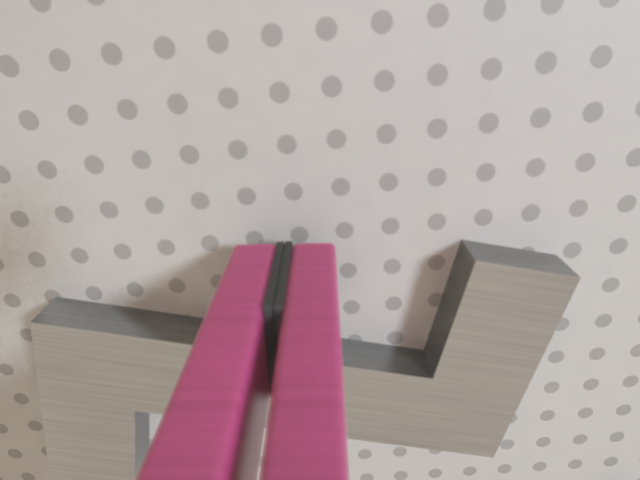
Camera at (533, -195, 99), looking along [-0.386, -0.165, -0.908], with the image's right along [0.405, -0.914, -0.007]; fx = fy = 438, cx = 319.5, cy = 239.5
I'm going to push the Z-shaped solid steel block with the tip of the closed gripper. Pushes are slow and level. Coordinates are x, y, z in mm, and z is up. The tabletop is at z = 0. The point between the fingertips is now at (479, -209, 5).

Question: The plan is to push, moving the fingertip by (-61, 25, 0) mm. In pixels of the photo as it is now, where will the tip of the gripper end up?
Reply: (130, 415)

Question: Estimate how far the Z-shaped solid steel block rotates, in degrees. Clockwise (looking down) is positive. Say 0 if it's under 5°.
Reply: -25
